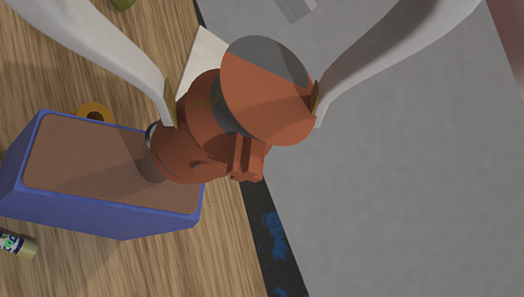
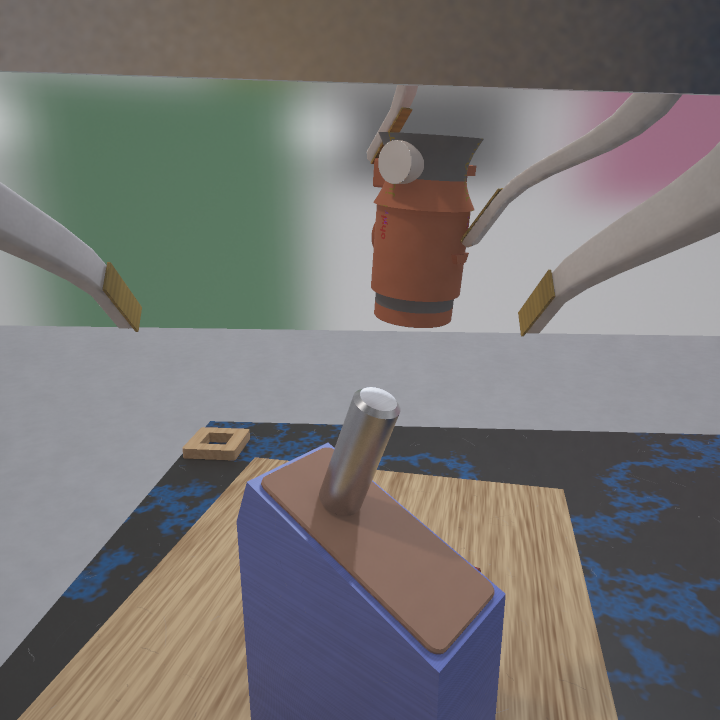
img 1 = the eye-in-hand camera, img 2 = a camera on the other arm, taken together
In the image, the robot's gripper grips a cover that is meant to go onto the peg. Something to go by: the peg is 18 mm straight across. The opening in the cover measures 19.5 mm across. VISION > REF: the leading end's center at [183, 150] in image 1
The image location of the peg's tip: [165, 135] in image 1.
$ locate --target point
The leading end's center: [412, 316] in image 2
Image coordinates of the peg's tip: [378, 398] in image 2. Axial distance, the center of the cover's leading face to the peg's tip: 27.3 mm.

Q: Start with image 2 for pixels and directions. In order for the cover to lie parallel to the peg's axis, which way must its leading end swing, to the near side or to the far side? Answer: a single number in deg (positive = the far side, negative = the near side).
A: 6
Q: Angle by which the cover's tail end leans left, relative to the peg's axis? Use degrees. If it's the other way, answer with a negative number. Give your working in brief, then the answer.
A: Leading end at [412, 316]
50 mm back along its center line: [427, 171]
If it were straight, that would be at [464, 181]
The difference has a component of 38.8 px left
At about 3.07 px/mm, that's 38.8 / 3.07 = 12.6 mm
Its tail end leans asin(12.6 / 50) = 15° that way, so its leading end points right
=> 15
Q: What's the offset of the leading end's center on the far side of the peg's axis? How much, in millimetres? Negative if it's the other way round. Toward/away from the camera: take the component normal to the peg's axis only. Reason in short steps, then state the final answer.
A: Image 2: leading end at [412, 316], peg at [378, 398]
Image 1: leading end at [183, 150], peg at [165, 135]
Let g be the gap along the axis, d the offset away from image 2's camera, and s the offset to the right in image 2
s ≈ 0.7 mm
In image 2 it looks 32.3 mm out along the axis: 0.85 g + 0.53 d = 32.3
In image 1 it looks -3.6 mm out along the axis: 0.38 g - 0.79 d - 0.49 s = -3.6
Solving: g = 27.3 mm, d = 17.2 mm
=> 17.2
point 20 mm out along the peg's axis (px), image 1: [170, 118]
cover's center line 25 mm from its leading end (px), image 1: [213, 130]
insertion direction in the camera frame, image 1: [-0.31, 0.34, 0.89]
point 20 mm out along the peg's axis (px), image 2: [396, 352]
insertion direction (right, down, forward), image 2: [-0.29, 0.82, 0.49]
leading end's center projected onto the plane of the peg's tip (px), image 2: [389, 377]
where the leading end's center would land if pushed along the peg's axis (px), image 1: [175, 170]
